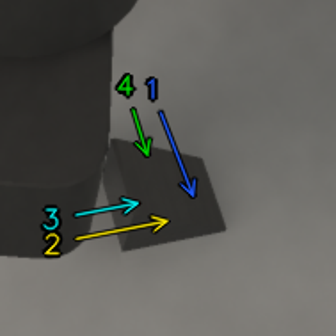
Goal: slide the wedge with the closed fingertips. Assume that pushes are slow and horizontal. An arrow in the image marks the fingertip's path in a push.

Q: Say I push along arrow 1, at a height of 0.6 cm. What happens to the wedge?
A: It slides, and turns clockwise by about 45° (seen from above).
